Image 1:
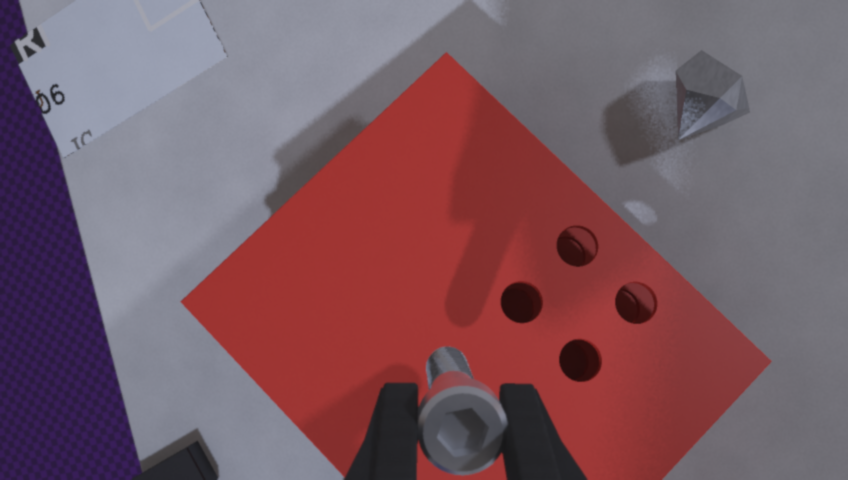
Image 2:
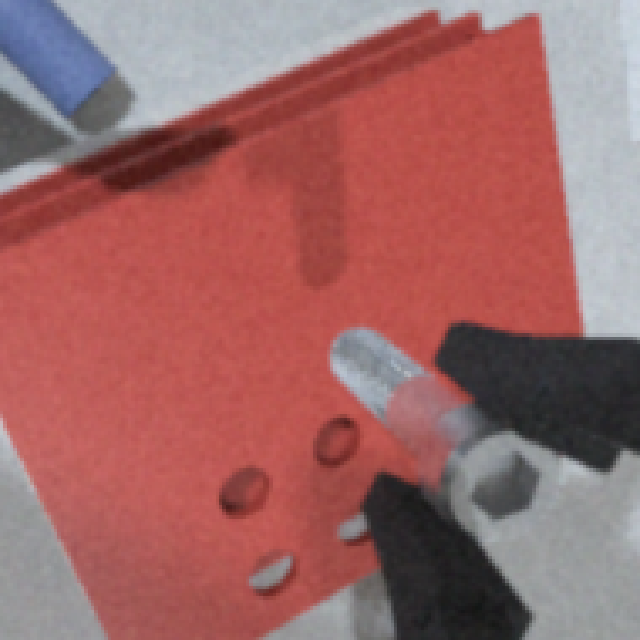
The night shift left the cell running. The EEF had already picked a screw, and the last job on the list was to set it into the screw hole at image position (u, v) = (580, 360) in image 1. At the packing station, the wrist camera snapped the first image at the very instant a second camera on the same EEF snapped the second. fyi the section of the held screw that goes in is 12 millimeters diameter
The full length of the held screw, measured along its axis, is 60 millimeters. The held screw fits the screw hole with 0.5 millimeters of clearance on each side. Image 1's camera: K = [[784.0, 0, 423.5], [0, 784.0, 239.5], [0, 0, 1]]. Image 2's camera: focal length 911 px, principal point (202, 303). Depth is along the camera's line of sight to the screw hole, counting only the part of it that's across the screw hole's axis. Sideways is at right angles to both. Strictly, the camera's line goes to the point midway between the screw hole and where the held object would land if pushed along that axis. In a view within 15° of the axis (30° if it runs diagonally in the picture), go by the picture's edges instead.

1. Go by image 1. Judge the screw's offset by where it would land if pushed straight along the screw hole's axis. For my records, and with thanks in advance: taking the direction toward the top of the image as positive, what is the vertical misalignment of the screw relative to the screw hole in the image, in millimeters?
-2.0 mm
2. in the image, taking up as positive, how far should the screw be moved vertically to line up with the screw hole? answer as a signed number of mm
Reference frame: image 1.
+2.0 mm
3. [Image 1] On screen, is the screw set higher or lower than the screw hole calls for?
lower
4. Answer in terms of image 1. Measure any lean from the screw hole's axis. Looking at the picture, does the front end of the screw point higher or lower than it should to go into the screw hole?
higher
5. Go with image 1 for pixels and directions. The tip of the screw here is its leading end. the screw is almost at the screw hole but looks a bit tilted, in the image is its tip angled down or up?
its tip is angled up.
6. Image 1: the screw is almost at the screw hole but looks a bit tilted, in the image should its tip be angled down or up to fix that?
its tip should be angled down.
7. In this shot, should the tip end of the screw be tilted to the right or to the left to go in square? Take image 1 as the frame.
It should be tilted to the right.
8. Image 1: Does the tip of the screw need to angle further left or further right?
Further right
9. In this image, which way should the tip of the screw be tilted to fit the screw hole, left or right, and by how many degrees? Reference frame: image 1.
Right, 2 degrees
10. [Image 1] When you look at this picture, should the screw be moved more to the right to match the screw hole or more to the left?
right
